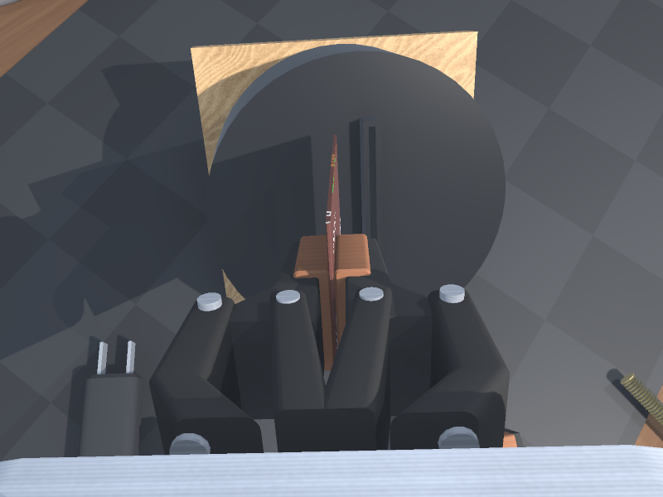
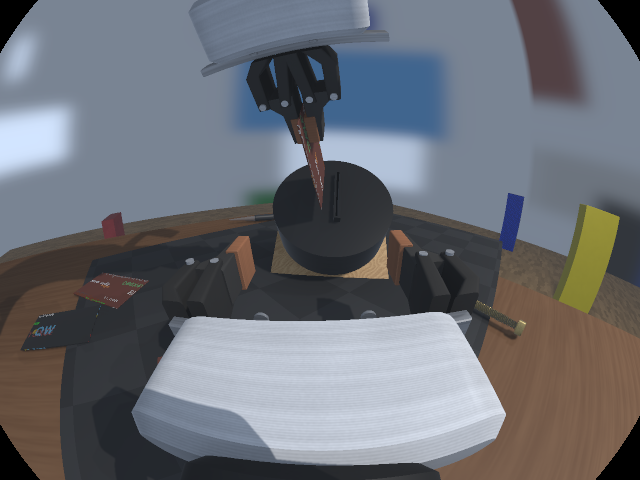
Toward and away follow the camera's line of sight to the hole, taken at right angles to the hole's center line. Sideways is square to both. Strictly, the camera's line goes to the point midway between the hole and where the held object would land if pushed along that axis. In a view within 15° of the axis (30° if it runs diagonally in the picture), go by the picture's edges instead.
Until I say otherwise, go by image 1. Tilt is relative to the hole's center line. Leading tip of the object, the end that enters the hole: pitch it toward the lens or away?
Toward the lens
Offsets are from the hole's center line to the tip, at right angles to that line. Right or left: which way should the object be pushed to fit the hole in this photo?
It should be pushed to the right.
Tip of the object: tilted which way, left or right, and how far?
8° to the right
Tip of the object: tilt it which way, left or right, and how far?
8° to the left
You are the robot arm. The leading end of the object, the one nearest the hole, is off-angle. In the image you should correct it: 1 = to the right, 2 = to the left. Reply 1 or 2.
2
